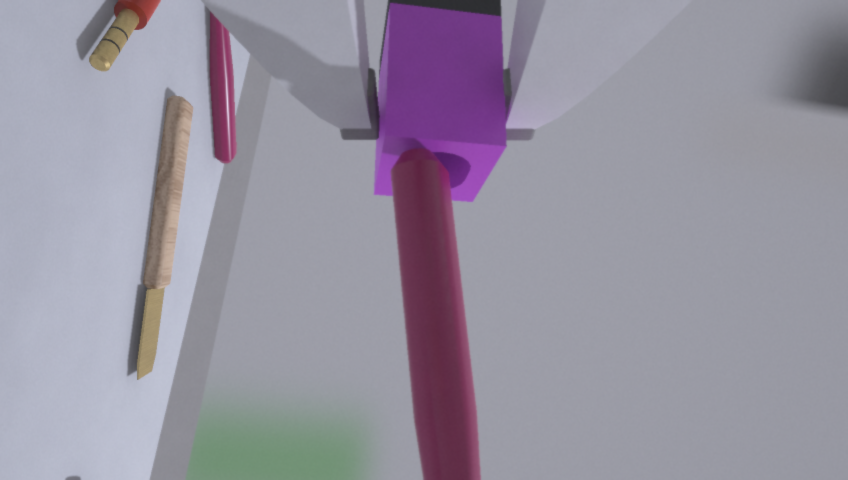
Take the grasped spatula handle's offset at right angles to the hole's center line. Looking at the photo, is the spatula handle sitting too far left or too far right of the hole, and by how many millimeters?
Too far left, 4 mm
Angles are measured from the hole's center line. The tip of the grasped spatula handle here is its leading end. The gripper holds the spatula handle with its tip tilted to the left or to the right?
The tip is tilted to the left.
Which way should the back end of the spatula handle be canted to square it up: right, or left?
It should be canted left.
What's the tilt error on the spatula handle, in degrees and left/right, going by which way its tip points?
7° left
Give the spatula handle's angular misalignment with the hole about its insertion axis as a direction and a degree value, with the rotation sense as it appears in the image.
anticlockwise 27 deg
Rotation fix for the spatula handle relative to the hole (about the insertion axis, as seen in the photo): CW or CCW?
CW
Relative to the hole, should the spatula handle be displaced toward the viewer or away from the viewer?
Away from the viewer
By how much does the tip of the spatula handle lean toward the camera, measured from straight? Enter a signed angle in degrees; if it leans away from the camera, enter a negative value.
6°
